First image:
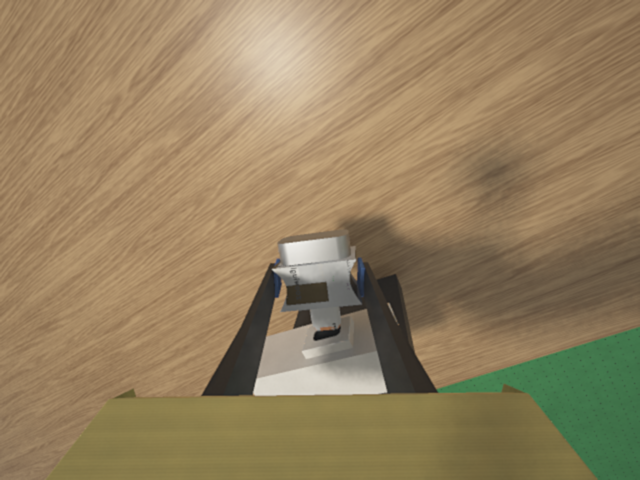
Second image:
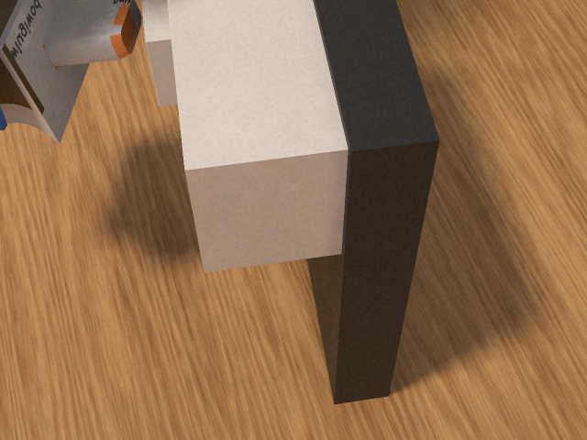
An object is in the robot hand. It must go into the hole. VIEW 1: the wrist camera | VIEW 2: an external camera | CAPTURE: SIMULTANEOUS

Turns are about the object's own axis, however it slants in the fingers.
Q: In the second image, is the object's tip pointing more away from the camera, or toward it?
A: Toward

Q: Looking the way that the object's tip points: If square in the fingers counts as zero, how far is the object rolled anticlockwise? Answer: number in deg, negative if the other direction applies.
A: -6.1

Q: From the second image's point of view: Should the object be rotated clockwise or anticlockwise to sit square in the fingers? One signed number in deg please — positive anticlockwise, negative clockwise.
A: -6.1

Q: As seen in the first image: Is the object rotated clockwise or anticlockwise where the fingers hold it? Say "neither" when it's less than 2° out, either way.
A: Clockwise

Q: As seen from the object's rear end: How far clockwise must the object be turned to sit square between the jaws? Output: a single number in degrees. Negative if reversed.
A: -6.1
